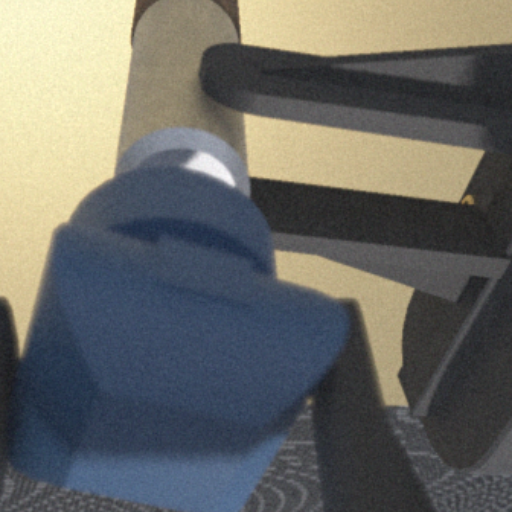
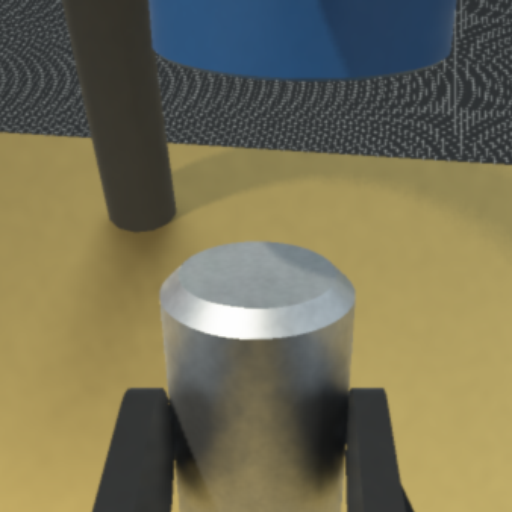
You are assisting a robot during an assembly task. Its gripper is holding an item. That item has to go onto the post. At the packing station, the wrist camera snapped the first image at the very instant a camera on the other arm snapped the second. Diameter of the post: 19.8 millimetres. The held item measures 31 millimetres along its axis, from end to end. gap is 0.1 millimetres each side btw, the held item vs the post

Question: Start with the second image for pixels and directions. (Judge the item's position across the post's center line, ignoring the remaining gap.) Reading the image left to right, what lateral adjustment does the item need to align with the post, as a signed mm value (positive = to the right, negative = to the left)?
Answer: -4.0 mm
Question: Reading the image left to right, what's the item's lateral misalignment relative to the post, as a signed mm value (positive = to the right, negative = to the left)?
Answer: +4.0 mm
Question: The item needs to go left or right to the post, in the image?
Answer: Left
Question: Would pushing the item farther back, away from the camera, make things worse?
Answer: Yes
